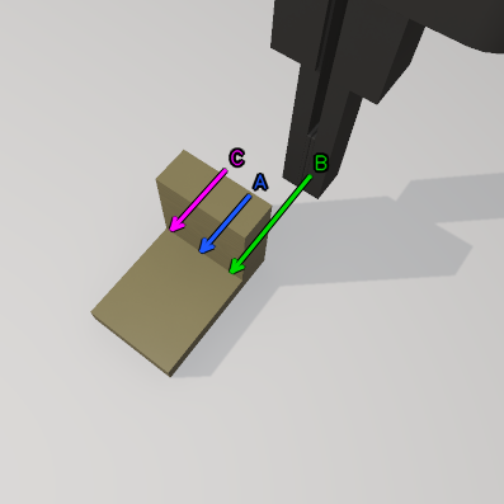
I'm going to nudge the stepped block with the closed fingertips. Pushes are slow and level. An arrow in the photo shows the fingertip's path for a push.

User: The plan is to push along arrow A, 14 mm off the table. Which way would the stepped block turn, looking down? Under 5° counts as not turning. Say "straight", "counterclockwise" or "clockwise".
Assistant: straight
